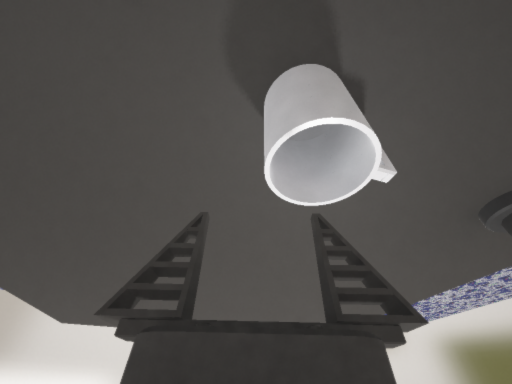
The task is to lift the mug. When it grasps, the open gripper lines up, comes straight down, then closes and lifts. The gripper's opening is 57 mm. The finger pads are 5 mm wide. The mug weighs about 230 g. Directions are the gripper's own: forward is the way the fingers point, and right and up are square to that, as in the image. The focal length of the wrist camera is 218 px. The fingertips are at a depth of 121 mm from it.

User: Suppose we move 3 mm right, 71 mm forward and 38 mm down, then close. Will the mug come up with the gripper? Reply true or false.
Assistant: false

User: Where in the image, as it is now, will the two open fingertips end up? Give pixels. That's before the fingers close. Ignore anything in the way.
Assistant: [232, 177] and [295, 178]
